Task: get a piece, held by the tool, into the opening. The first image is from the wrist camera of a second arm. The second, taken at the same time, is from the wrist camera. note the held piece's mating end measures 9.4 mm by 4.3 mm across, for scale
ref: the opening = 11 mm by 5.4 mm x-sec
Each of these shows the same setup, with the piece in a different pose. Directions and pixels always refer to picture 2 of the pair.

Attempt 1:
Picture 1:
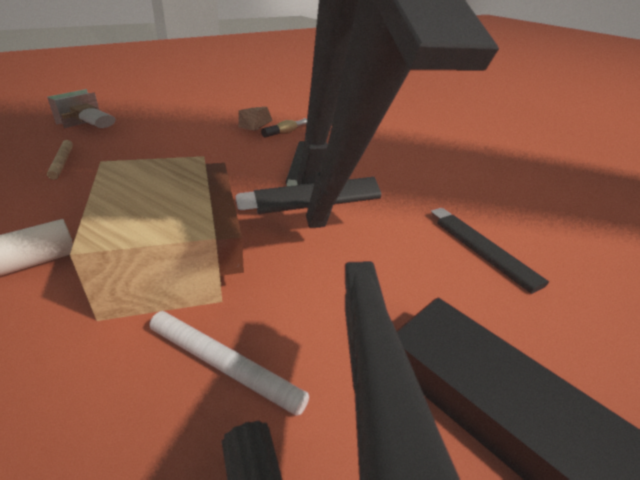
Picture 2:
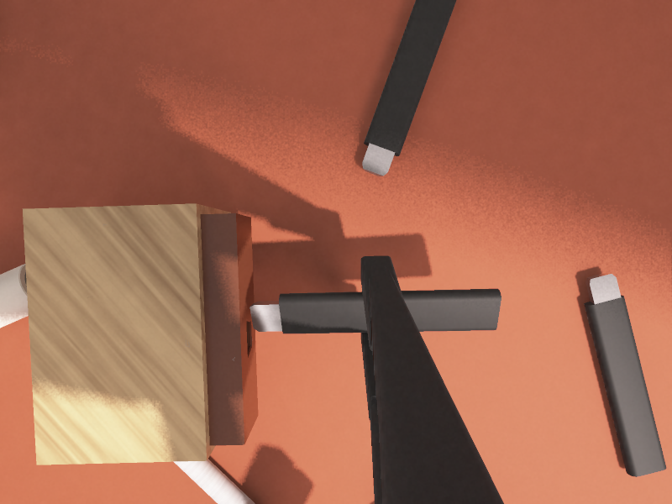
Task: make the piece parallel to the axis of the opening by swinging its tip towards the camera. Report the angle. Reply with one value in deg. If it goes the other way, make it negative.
2
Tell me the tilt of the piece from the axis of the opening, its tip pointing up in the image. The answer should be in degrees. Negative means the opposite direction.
0
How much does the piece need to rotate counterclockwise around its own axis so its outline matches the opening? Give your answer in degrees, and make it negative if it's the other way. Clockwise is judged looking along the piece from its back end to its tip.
-23
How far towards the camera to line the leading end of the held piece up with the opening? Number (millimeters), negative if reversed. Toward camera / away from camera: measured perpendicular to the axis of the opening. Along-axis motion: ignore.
-4.5

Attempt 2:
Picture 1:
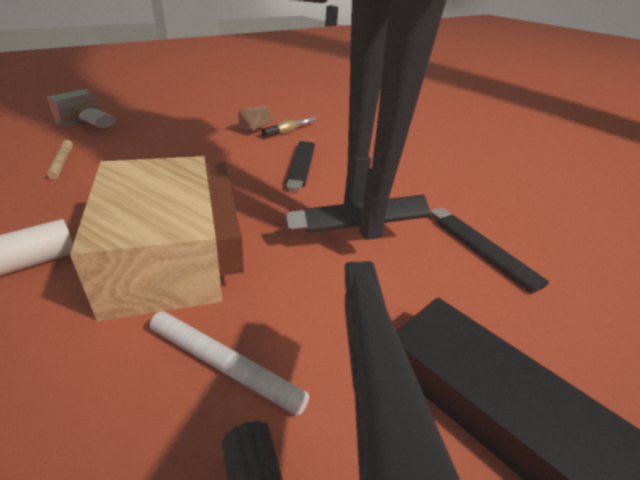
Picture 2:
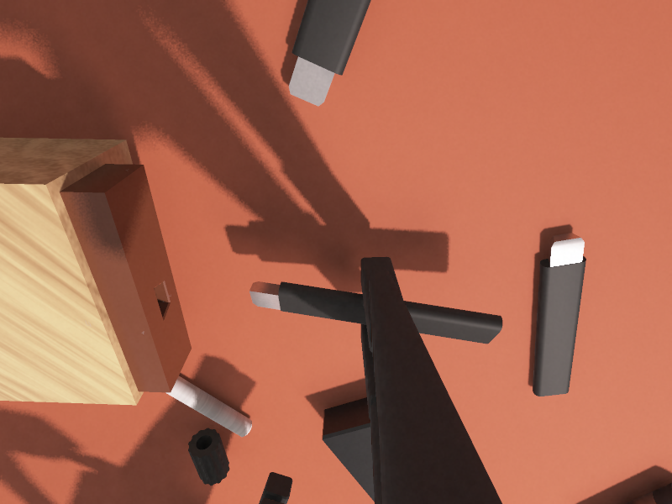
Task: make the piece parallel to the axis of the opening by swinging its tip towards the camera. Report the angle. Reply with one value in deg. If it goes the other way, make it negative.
1
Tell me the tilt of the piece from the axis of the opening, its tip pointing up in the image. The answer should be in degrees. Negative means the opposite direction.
7
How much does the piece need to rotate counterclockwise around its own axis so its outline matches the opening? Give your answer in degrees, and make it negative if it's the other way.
-23
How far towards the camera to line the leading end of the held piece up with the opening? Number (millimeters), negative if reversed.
4.3
